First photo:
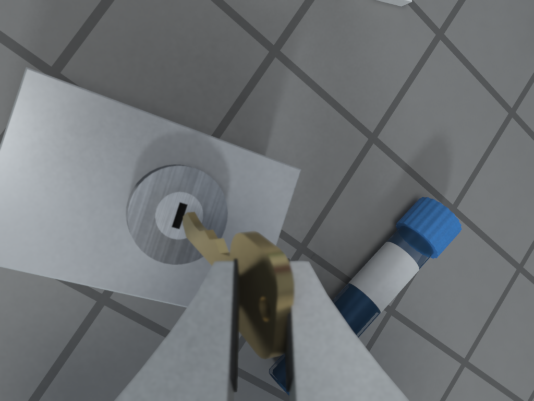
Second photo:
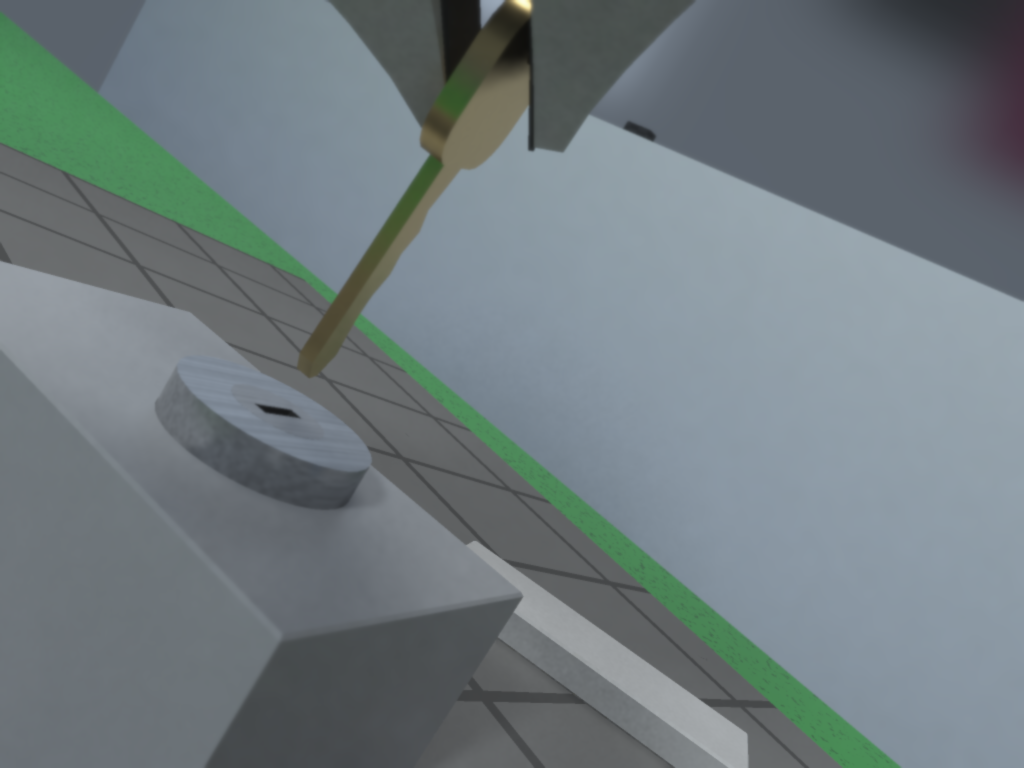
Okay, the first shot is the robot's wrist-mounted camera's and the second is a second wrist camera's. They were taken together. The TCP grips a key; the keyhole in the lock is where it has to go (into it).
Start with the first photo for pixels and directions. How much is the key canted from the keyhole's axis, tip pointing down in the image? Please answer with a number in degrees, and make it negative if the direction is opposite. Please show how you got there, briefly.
Tip at [186, 220]
50 mm back along its center line: [280, 315]
If it were straight, that would be at [249, 270]
The difference has a component of 51.0 px down in the image
At about 6.08 px/mm, that's 51.0 / 6.08 = 8.4 mm
Its tail end leans asin(8.4 / 50) = 10° that way, so its tip points up in the image
=> -10

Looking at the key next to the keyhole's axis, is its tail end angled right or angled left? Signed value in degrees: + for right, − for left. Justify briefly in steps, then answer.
Tip at [186, 220]
50 mm back along its center line: [280, 315]
If it were straight, that would be at [249, 270]
The difference has a component of 33.6 px right
At about 5.92 px/mm, that's 33.6 / 5.92 = 5.7 mm
Its tail end leans asin(5.7 / 50) = 7° that way, so its tip points left
=> 7

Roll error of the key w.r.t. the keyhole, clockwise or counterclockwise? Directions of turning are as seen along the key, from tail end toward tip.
Counterclockwise

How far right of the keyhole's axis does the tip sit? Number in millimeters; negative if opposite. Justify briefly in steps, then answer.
Tip at [186, 220], keyhole at [179, 215]
Gap along the axis ≈ 6.3 mm
Pushed straight in, it lands at [182, 216]
Its miss has a component of 2.5 px right
Scale that way ≈ 3.75 px/mm
Offset = 2.5 / 3.75 = 0.7 mm
=> 0.7
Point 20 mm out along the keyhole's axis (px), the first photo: [195, 228]
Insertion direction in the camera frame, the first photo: [-0.36, -0.12, 0.93]
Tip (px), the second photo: [306, 371]
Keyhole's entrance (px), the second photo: [278, 411]
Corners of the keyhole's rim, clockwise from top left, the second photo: [253, 403], [291, 409], [302, 419], [265, 413]
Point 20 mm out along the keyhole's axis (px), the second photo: [357, 274]
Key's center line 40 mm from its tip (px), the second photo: [490, 97]
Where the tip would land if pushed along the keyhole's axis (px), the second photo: [282, 414]

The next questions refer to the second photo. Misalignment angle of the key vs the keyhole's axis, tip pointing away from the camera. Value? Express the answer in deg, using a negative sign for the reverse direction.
11

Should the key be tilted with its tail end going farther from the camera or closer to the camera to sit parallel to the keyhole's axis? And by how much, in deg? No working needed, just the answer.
Farther, 11°

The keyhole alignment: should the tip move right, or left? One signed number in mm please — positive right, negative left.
-0.6

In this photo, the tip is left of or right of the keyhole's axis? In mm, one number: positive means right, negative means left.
0.6
